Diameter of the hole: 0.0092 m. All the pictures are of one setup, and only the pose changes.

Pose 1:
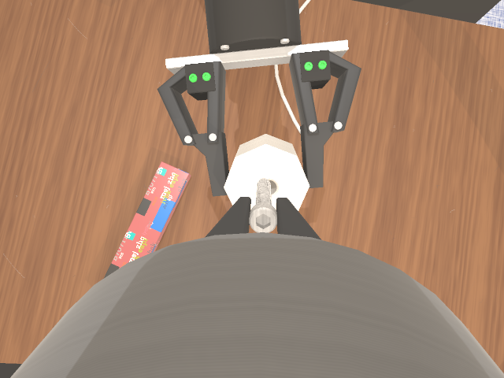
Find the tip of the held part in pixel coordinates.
(263, 184)
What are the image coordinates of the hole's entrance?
(269, 188)

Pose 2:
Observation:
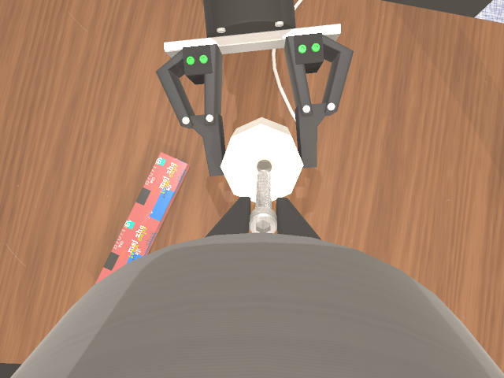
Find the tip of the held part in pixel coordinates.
(264, 175)
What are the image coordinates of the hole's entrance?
(264, 167)

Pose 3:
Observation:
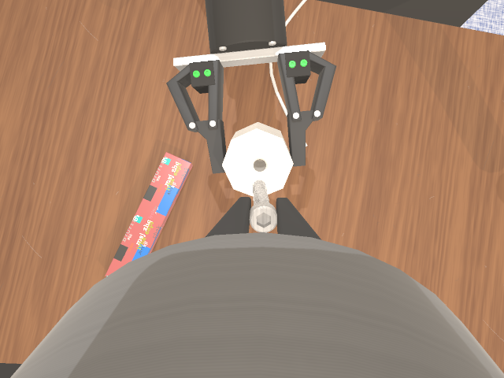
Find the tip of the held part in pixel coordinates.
(259, 186)
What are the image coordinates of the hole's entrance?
(259, 165)

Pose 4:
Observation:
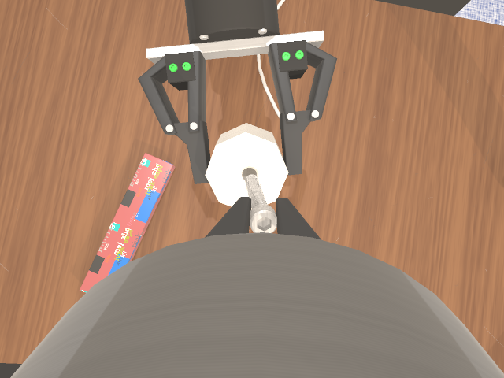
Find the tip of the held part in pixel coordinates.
(251, 180)
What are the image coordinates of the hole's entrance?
(249, 175)

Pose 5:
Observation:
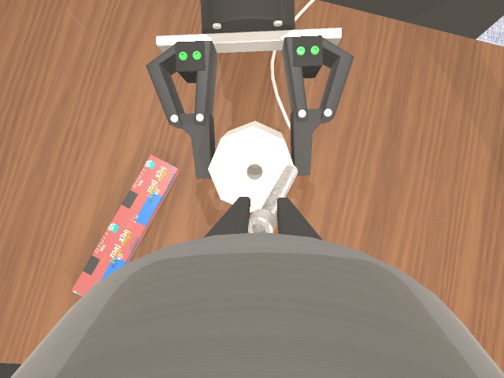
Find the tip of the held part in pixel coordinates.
(291, 170)
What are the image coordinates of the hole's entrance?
(254, 172)

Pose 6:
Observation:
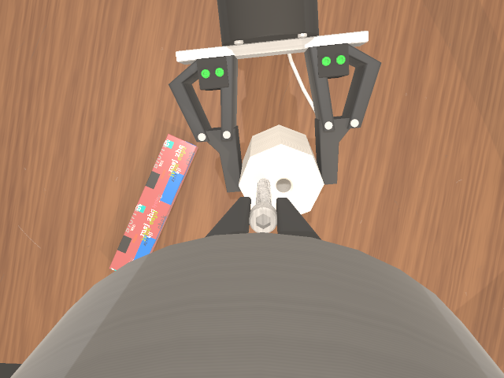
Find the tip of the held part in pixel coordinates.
(263, 184)
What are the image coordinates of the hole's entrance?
(283, 186)

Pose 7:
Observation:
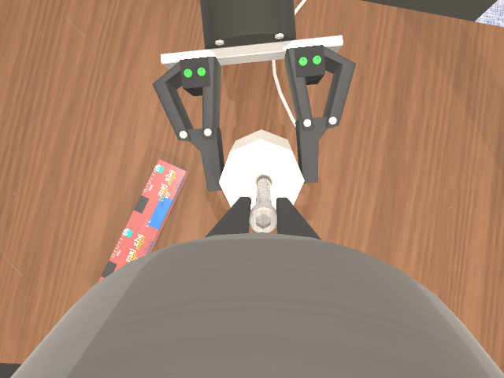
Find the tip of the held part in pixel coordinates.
(263, 184)
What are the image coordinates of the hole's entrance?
(263, 183)
